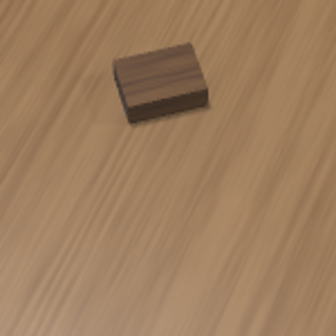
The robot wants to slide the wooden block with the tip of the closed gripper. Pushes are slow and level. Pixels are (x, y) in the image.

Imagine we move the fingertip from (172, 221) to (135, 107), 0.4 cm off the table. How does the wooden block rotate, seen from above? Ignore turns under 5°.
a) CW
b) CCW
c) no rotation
a
